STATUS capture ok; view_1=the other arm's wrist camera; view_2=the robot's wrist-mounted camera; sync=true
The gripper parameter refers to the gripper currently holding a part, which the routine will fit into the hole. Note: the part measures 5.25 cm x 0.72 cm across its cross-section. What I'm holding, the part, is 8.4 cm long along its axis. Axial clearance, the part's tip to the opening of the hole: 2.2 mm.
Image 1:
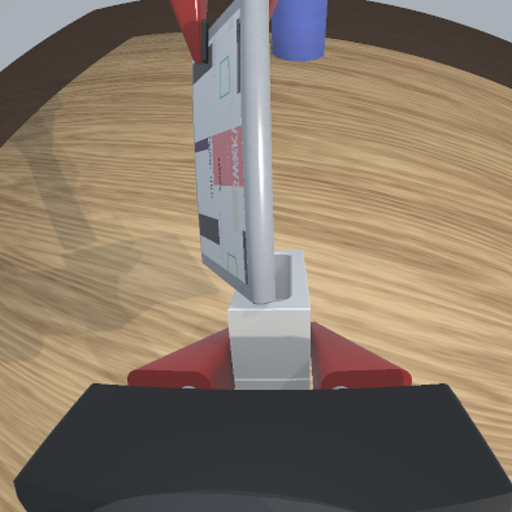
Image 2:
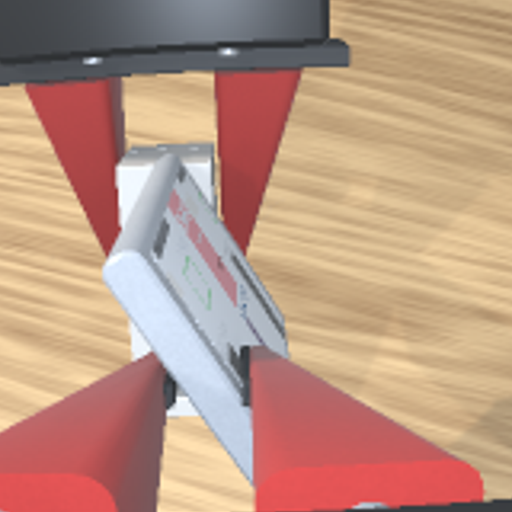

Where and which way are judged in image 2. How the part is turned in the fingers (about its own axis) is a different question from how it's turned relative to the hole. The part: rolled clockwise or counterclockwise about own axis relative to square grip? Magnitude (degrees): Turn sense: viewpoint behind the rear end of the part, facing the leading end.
Counterclockwise, 29.9°

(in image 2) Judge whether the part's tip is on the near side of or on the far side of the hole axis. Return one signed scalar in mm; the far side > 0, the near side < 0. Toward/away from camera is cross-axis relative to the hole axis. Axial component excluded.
-16.2

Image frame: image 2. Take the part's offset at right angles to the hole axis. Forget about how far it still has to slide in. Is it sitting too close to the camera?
Yes

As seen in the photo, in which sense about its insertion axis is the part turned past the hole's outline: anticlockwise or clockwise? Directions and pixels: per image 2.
anticlockwise

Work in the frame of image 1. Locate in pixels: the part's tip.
x=232, y=278

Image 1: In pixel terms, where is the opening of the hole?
x=274, y=271

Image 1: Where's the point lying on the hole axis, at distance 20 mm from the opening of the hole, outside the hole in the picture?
x=272, y=217

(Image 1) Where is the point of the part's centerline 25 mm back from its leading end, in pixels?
x=227, y=202

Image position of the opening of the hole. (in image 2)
x=172, y=297

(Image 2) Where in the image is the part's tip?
x=220, y=245

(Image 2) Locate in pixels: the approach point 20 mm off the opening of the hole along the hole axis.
x=165, y=326

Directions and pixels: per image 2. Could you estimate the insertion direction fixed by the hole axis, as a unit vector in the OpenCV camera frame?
[0.01, -0.36, 0.93]

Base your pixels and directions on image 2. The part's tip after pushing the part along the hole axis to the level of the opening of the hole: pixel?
x=220, y=242

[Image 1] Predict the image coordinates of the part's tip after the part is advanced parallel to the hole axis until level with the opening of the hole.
x=233, y=285

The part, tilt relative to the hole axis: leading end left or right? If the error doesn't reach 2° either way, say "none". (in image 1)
none

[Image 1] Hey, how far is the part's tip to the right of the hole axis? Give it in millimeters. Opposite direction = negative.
-14.6

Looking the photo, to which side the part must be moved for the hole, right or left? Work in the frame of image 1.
Right

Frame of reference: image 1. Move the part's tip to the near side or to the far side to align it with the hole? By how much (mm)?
Far side, 12.3 mm

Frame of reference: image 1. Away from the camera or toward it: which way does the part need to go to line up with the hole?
away
